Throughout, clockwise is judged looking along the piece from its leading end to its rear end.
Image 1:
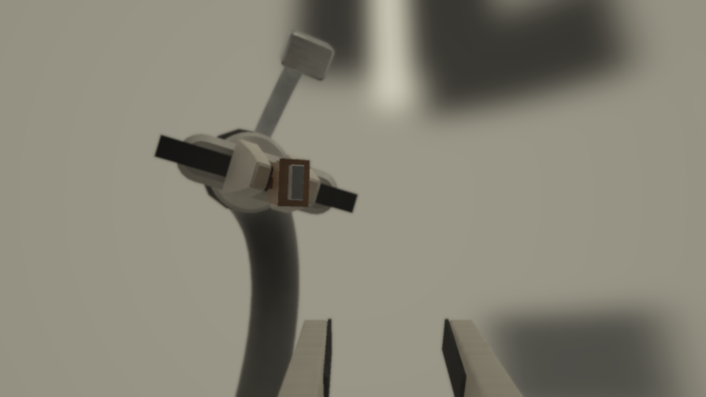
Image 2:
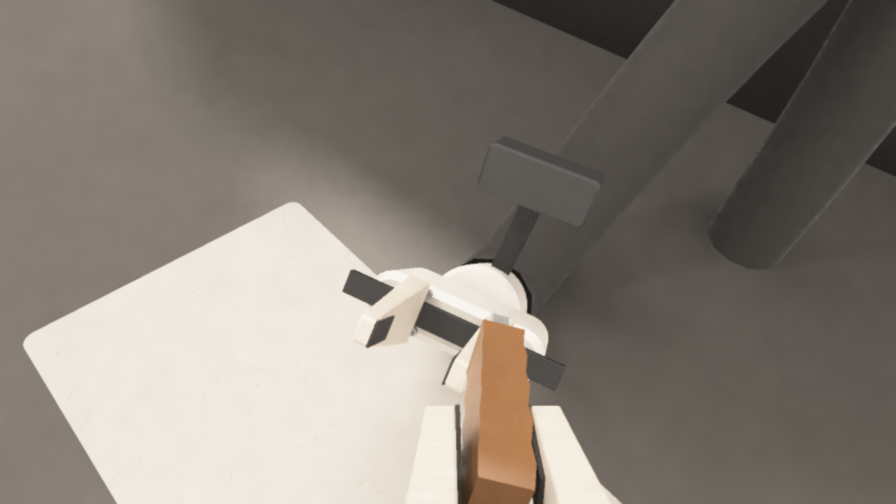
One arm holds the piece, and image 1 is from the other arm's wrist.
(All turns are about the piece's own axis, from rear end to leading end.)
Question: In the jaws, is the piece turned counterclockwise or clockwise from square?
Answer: counterclockwise
